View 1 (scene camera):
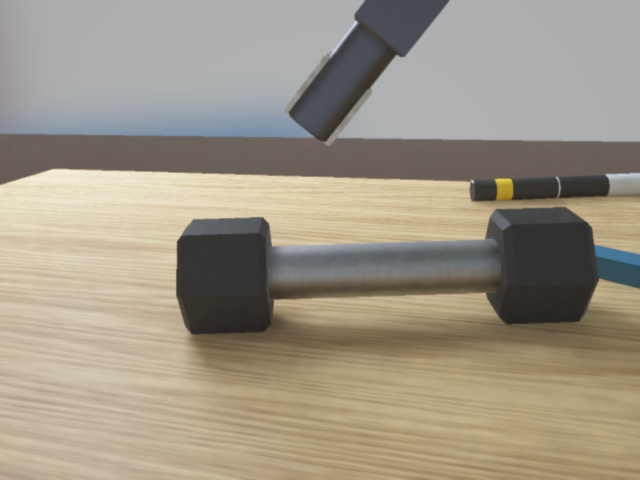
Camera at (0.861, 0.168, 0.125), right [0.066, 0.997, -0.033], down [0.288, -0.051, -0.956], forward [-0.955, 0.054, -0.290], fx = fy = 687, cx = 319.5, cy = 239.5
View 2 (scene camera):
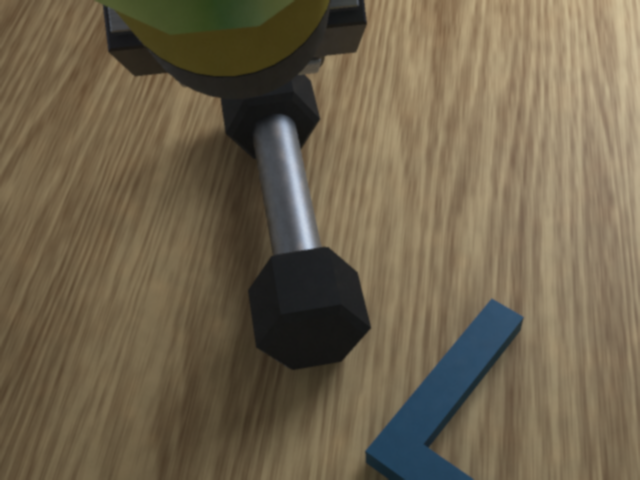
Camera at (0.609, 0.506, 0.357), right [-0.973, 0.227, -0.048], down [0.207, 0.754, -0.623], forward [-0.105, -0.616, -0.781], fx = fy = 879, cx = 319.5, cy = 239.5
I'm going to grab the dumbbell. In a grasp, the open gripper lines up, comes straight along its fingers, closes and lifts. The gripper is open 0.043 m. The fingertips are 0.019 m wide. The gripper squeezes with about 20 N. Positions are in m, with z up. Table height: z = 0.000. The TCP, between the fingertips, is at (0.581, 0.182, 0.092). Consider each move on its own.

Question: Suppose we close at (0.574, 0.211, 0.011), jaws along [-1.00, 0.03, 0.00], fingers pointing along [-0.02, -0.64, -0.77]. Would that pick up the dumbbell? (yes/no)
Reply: yes

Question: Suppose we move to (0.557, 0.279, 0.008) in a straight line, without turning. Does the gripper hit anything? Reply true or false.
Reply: true

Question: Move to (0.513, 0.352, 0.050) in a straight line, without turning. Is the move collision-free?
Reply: Yes.

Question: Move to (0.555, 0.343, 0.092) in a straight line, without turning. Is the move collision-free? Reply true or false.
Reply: true

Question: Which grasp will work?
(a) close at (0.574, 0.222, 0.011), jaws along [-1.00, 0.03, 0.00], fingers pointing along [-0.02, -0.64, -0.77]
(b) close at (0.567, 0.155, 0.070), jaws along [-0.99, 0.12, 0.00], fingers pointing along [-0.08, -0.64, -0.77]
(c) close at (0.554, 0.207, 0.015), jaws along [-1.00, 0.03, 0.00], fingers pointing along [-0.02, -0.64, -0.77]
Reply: (a)

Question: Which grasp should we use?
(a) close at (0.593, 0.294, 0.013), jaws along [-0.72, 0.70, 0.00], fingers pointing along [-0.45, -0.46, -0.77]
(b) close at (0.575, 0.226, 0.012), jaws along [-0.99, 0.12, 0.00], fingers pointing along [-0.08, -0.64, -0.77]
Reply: (b)

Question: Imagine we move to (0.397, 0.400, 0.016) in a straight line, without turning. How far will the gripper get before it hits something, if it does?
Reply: About 0.278 m
